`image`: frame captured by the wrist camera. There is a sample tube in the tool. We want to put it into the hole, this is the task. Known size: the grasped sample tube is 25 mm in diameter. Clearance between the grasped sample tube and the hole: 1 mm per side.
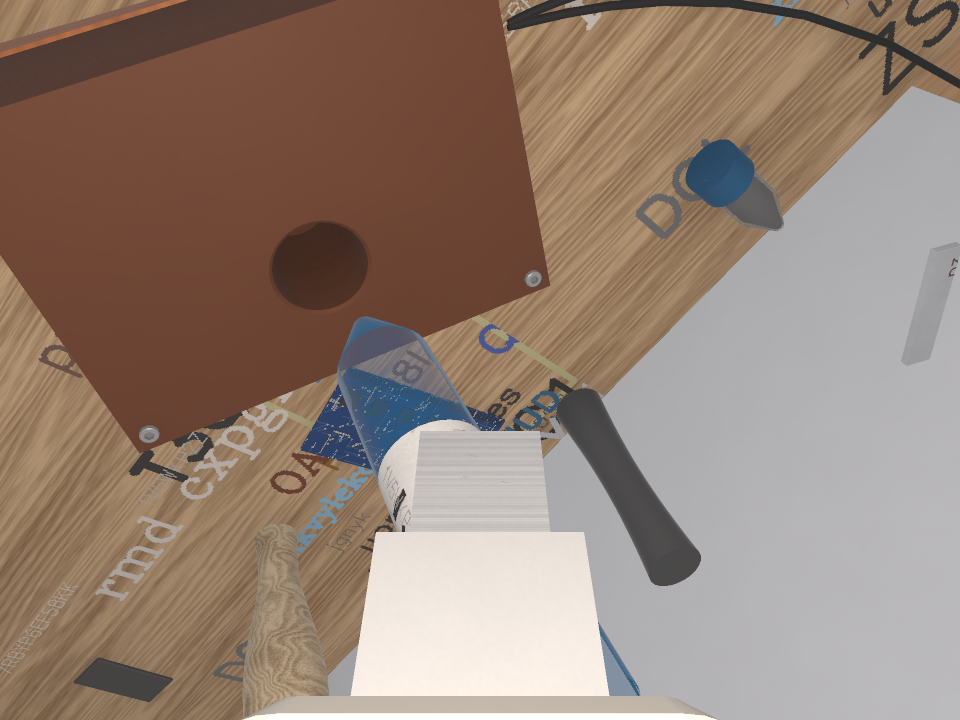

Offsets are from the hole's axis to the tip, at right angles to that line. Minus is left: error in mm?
3.6 mm
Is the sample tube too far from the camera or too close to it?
Too far from the camera, by 14.8 mm.
